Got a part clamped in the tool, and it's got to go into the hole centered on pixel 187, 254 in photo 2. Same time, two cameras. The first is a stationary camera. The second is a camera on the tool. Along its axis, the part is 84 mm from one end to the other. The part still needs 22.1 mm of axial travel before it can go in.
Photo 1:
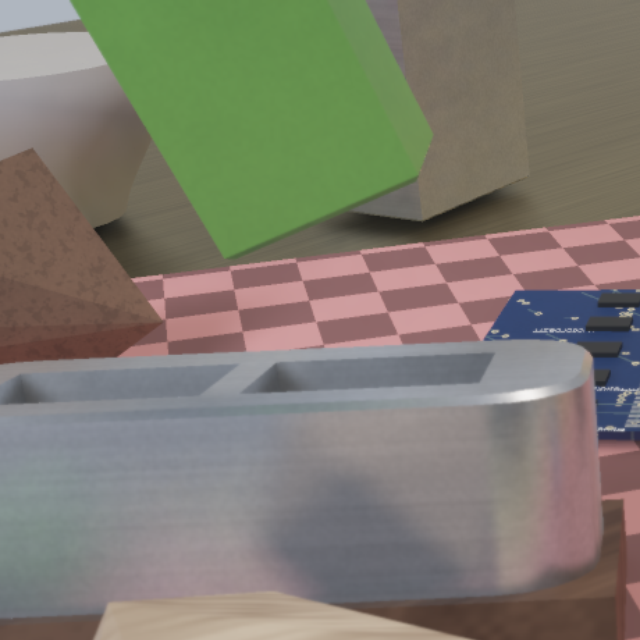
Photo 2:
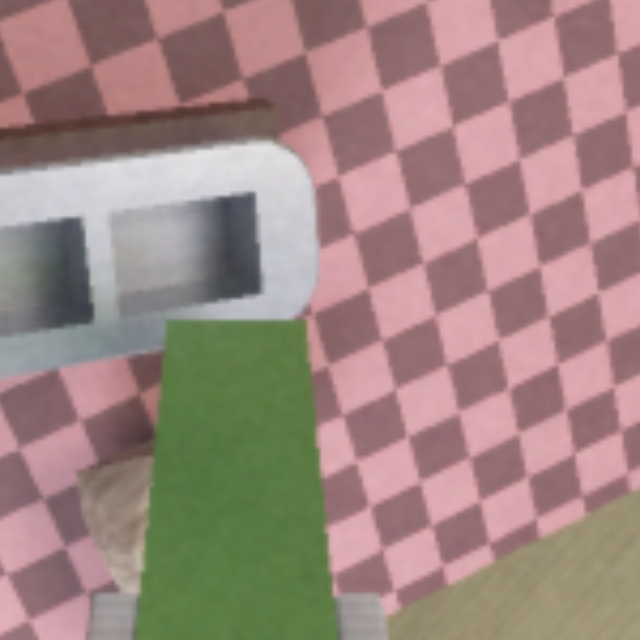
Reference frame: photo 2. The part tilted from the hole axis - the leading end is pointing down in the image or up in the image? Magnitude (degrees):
Up, 14°
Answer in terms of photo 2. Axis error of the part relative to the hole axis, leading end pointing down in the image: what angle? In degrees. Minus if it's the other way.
-14
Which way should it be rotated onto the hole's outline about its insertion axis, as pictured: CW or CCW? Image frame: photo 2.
CCW
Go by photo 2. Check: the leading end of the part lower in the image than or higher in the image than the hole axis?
Lower
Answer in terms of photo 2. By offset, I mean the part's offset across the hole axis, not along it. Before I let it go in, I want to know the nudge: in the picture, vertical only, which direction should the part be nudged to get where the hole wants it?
Up
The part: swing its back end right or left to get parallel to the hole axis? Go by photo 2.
Right
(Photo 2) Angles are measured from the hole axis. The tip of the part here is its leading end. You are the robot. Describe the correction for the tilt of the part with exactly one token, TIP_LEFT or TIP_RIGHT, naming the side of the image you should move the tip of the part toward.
TIP_LEFT
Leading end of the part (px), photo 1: x=334, y=200
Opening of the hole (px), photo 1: x=373, y=372
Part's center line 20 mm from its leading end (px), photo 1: x=240, y=31
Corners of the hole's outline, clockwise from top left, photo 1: x=238, y=394, x=276, y=362, x=495, y=352, x=479, y=383
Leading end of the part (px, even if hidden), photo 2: x=236, y=355
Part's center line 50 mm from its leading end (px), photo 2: x=236, y=531
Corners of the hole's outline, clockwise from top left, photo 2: x=108, y=212, x=255, y=191, x=263, y=294, x=119, y=318
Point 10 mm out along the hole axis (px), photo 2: x=205, y=264
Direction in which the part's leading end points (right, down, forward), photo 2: [0.00, -0.49, 0.87]
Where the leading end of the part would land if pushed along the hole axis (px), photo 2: x=196, y=326
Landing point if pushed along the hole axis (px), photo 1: x=355, y=395
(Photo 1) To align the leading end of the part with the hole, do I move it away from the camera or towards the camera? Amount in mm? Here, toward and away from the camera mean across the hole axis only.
Away, 13.7 mm
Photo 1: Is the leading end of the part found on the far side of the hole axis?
No
